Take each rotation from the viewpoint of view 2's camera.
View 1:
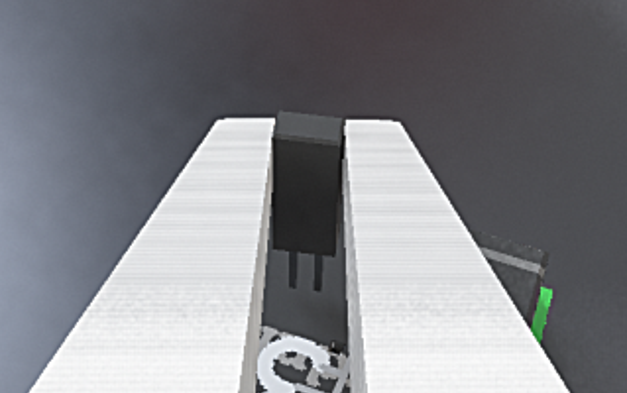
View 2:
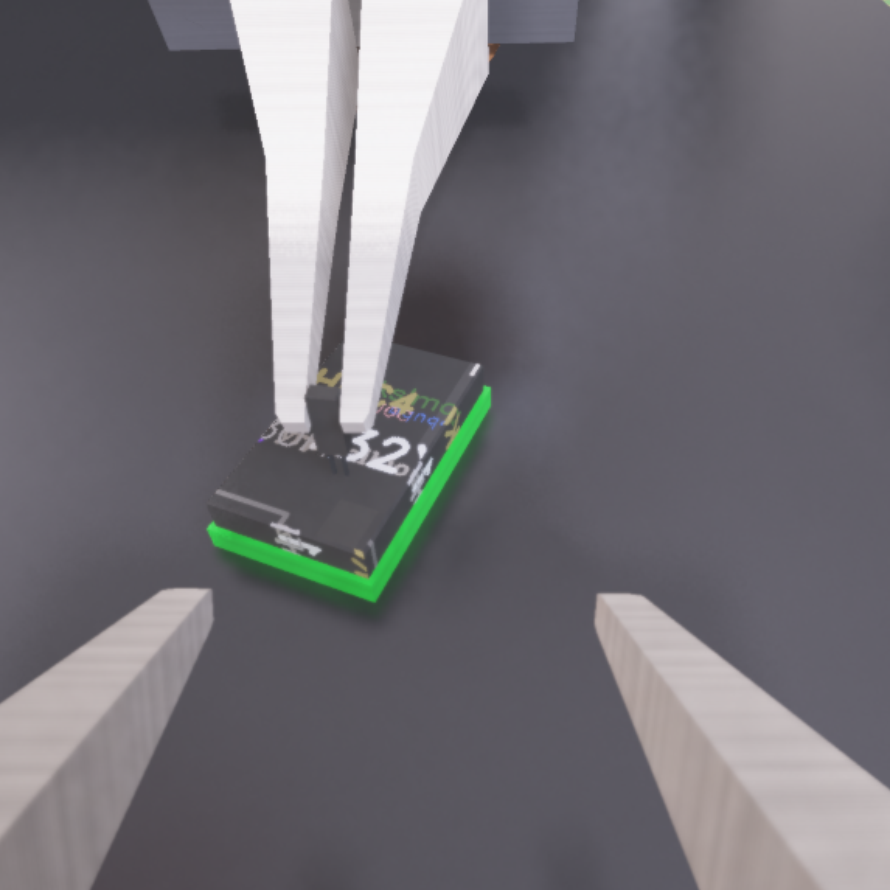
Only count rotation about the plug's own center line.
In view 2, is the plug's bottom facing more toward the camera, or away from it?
Away
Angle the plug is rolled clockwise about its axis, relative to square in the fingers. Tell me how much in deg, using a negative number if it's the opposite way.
9
